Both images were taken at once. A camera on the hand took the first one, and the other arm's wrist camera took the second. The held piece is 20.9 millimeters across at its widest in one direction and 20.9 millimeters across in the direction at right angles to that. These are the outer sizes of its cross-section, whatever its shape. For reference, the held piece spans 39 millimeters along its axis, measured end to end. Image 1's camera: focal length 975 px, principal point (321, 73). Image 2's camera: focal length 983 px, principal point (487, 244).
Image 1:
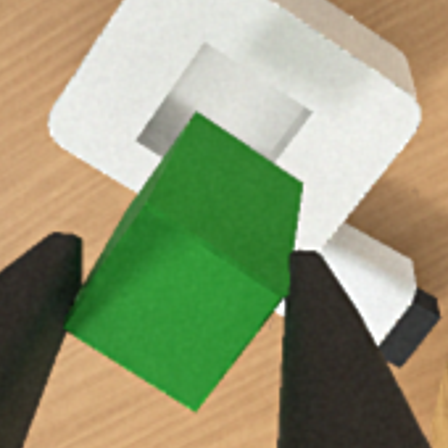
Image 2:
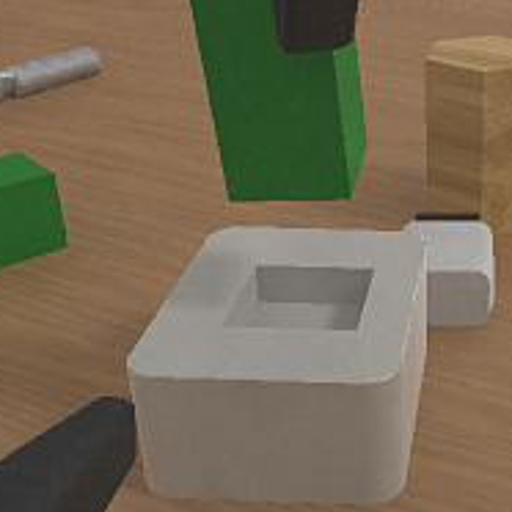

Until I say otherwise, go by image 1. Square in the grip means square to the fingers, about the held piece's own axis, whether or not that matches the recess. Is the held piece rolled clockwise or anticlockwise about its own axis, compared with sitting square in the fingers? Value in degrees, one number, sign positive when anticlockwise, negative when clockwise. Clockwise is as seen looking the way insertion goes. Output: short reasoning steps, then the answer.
Across its tip, its midline runs from (164, 161) to (264, 227)
Square in the fingers, that would run from (155, 189) to (275, 200)
So it's rolled about 30° clockwise
=> -30
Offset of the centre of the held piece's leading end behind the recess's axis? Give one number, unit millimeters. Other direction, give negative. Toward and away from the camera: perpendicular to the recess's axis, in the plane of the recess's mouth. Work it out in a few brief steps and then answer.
Image 1: tip at (215, 194), recess at (223, 126)
Image 2: tip at (302, 174), recess at (302, 296)
Let g be the gap along the axis, d the offset away from image 1's camera, and s the offset to the right in image 1
s ≈ 1.0 mm
In image 1 it looks 11.2 mm out along the axis: 0.41 g + 0.91 d - 0.01 s = 11.2
In image 2 it looks 21.6 mm out along the axis: 0.88 g + 0.08 d + 0.47 s = 21.6
Solving: g = 23.9 mm, d = 1.6 mm
=> 1.6
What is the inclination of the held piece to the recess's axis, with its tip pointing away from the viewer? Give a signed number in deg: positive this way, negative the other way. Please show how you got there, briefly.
If it were straight, the held piece would be seen about 28° from end-on
It's seen about 23° from end-on
Its back end leans 28 - 23 = 5° toward the viewer, so its tip points away from the viewer
=> 5
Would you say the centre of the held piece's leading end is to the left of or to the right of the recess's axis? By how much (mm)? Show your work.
Tip at (215, 194), recess at (223, 126)
Gap along the axis ≈ 23.9 mm
Pushed straight in, it lands at (227, 135)
Its miss has a component of 5.4 px to the right
Scale that way ≈ 5.39 px/mm
Offset = 5.4 / 5.39 = 1.0 mm
=> 1.0 mm right
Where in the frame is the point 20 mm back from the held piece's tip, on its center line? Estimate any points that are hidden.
(195, 247)
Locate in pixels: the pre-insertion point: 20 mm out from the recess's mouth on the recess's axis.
(213, 174)
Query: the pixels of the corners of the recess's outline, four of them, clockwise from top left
(204, 41), (313, 112), (241, 206), (134, 141)
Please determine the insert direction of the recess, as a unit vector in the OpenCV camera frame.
[-0.01, -0.35, 0.94]
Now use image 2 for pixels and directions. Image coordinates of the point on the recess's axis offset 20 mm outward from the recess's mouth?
(295, 198)
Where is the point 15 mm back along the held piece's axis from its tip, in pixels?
(290, 96)
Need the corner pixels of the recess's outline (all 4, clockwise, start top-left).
(255, 265), (374, 268), (356, 330), (222, 326)
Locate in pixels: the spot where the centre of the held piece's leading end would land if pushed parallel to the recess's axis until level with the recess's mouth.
(310, 292)
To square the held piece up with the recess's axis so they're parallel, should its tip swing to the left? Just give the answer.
yes
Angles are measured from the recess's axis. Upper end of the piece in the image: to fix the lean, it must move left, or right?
right
